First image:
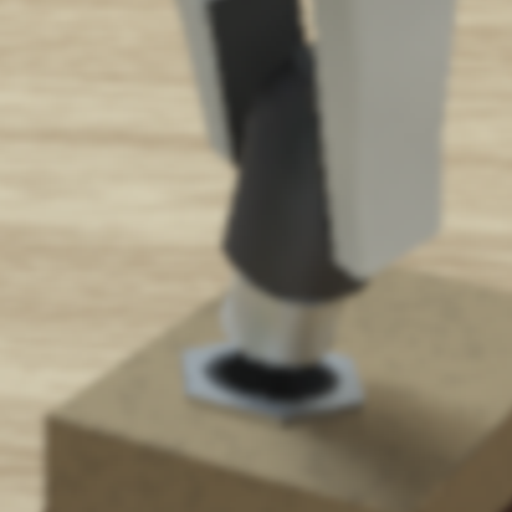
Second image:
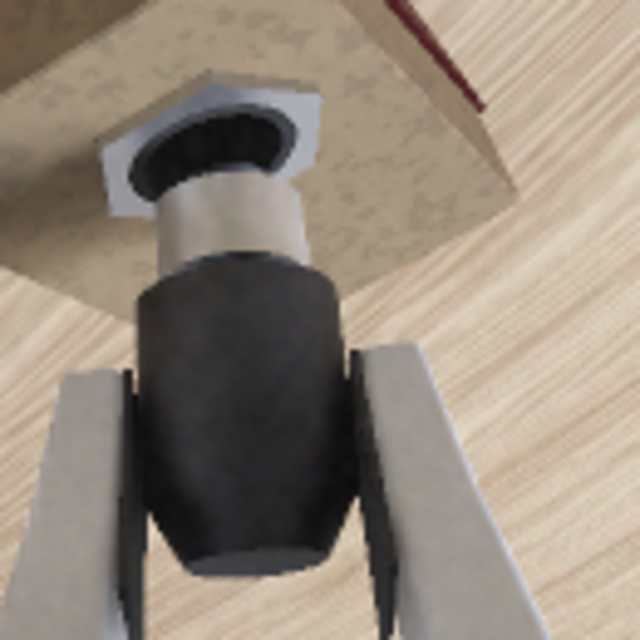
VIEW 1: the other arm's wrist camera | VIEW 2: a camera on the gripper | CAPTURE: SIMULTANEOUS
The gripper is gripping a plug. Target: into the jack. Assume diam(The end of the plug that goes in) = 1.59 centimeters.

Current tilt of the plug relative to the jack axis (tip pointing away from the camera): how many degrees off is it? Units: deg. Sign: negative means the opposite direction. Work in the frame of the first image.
+9
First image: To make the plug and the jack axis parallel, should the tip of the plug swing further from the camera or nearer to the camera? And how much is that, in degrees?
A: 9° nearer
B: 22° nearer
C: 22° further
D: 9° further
A
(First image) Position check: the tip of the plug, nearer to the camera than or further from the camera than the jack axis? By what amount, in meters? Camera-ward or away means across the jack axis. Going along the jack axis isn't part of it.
0.0001 m further
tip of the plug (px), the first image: x=273, y=345
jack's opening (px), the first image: x=272, y=375
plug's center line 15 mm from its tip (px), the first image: x=298, y=252
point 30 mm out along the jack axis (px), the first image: x=291, y=165
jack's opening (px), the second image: x=213, y=158
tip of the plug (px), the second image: x=226, y=189
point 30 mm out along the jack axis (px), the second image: x=295, y=399
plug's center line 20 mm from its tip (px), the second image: x=240, y=358
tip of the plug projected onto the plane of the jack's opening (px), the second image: x=215, y=157
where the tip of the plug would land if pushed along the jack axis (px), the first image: x=271, y=374
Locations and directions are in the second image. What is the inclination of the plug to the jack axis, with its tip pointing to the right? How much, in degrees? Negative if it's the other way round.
+12
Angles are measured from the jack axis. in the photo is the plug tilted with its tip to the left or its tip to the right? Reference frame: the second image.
right
